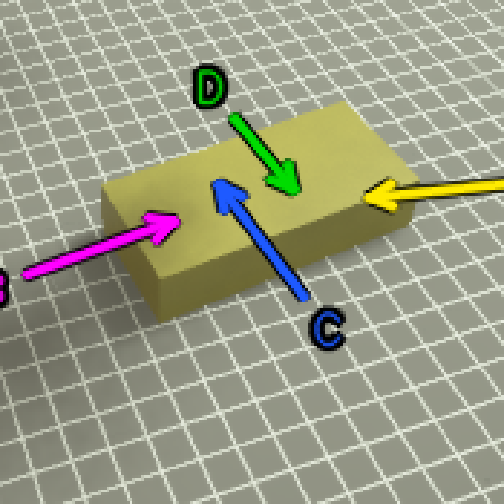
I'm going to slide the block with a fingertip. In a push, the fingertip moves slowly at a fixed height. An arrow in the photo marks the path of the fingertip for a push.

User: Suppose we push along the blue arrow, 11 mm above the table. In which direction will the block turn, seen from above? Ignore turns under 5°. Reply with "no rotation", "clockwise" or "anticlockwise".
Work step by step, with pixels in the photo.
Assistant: The push goes from (303, 296) to (219, 184).
In the photo, it goes mostly up.
The center of mass is at (257, 204).
The push's line passes left of the center of mass.
Pushing up, left of the center of mass, turns it clockwise.
Answer: clockwise
